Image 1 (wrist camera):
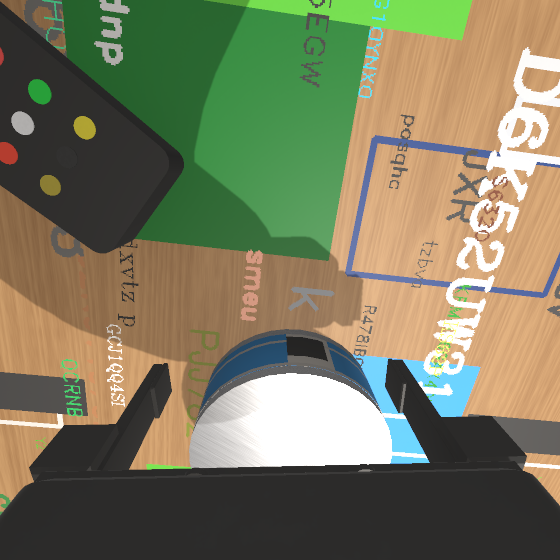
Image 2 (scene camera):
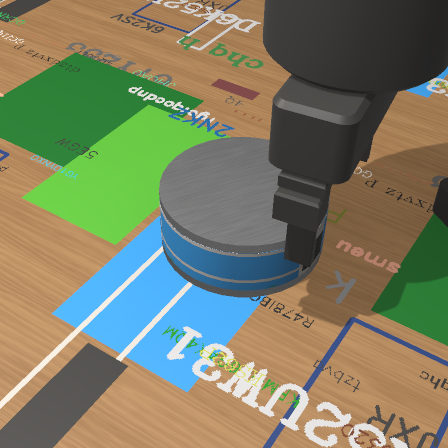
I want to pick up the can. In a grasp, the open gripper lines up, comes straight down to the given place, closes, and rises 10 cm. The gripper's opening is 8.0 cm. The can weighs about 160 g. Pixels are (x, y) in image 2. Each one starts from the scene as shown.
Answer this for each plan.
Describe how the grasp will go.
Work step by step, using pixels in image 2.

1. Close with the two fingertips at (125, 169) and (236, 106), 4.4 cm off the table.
Way in: clear.
Between the pads: nothing. They close 0.9 cm short of it.
Answer: The fingers miss it, and close on air.

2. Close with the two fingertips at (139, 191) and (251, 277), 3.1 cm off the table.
Way in: clear.
The fingers overlap it by 0.4 cm from their tips.
They meet a corner or a slope.
That's too steep for friction to hold.
Answer: It slips out as the fingers close.
